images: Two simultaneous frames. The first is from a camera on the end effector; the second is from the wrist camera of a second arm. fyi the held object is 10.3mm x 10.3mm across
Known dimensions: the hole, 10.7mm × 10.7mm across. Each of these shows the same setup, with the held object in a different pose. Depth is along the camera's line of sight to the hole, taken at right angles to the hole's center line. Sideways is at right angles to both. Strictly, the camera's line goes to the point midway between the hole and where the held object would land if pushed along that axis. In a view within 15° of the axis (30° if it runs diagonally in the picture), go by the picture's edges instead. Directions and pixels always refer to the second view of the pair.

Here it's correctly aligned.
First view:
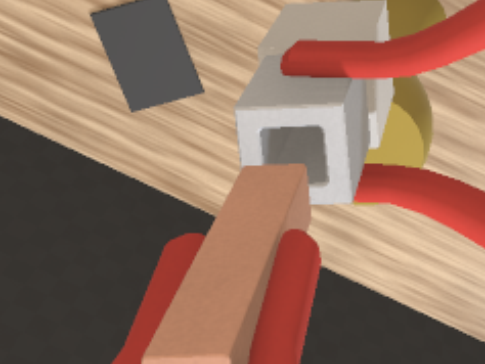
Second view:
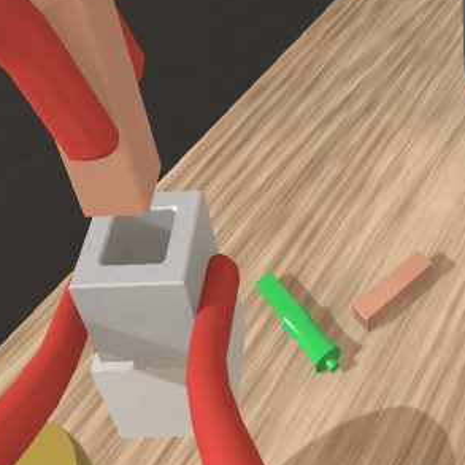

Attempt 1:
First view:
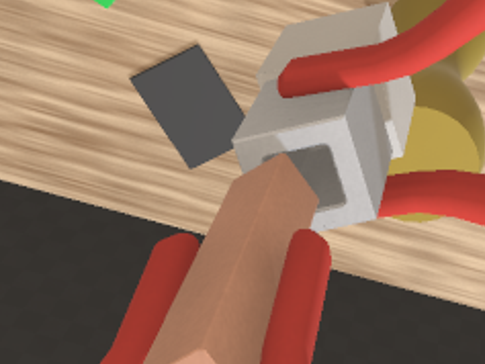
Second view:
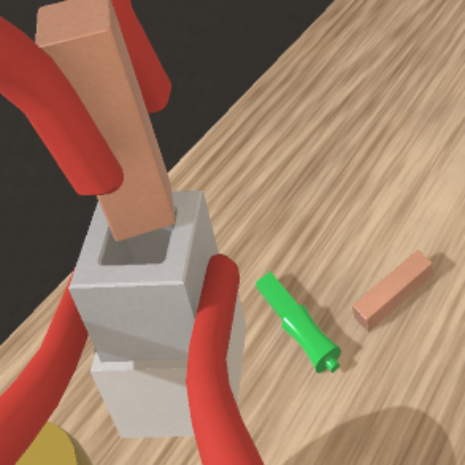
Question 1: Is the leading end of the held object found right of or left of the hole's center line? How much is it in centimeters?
0.19 cm right
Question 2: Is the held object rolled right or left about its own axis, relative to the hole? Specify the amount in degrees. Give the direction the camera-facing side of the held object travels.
17° right
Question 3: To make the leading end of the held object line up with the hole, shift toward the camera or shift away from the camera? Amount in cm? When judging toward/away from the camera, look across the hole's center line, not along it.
0.41 cm toward
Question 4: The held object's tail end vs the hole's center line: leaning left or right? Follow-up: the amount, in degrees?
1° left
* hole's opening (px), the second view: (139, 234)
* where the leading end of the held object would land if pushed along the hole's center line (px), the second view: (144, 212)

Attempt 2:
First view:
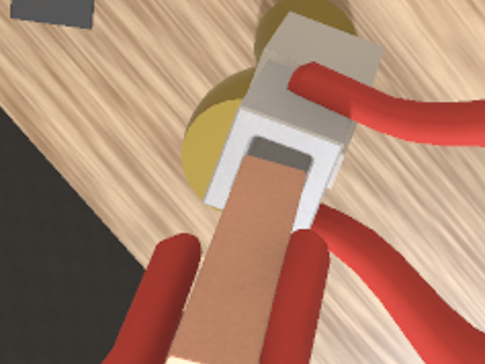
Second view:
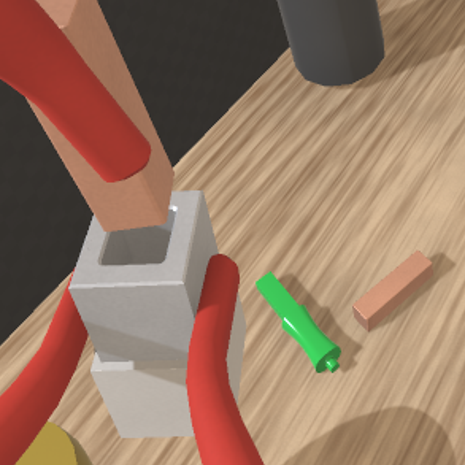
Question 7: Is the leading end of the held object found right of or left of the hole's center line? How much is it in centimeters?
0.18 cm right
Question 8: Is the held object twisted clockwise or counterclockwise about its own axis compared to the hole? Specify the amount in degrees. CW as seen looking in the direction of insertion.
3° counterclockwise
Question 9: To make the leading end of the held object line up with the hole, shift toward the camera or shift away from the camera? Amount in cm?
0.14 cm away
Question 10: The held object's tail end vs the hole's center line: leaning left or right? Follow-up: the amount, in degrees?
6° left
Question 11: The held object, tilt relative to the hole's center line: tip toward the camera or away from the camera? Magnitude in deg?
2° away
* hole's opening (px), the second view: (139, 234)
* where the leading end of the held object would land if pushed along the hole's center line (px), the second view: (151, 236)

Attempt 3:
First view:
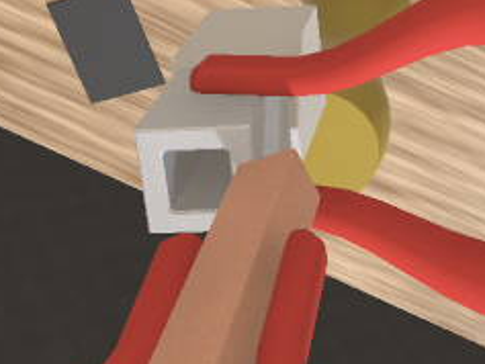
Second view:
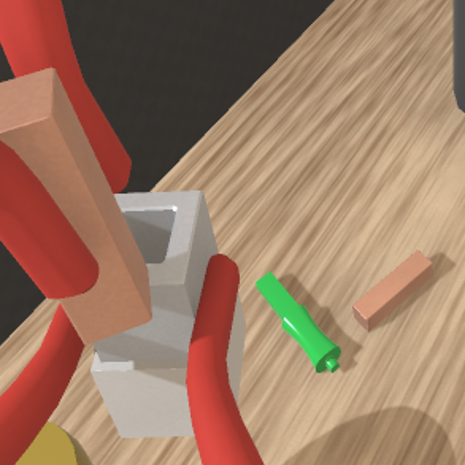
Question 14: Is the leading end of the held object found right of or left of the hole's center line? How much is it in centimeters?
0.66 cm left
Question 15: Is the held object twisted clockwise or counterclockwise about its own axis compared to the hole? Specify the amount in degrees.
18° counterclockwise
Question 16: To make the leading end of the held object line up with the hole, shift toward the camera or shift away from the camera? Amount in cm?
1.13 cm away
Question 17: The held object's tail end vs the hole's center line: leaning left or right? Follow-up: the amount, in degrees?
4° left
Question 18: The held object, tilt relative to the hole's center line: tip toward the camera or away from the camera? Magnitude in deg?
3° toward
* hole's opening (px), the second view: (139, 234)
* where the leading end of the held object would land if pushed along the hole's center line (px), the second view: (118, 307)

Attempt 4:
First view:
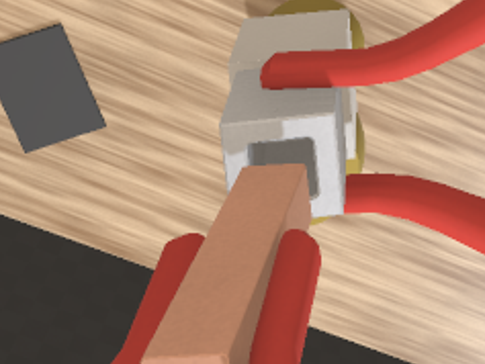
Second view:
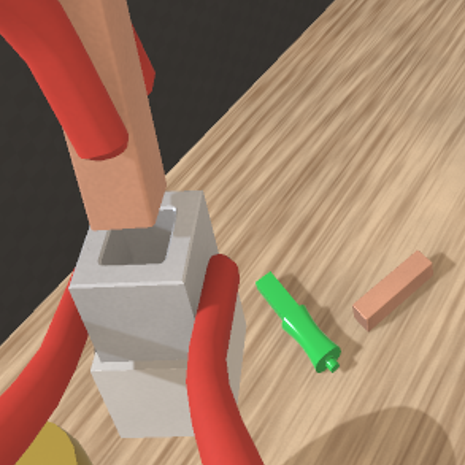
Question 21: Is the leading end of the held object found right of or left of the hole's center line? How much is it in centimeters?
0.01 cm right
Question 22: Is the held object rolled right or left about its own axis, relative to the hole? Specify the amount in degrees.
1° right
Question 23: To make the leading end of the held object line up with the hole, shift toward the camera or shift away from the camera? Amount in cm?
0.02 cm toward
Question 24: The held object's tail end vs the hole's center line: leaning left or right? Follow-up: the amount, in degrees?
3° right
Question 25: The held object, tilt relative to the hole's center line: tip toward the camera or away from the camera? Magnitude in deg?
8° toward
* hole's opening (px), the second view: (139, 234)
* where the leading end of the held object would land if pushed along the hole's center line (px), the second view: (139, 233)
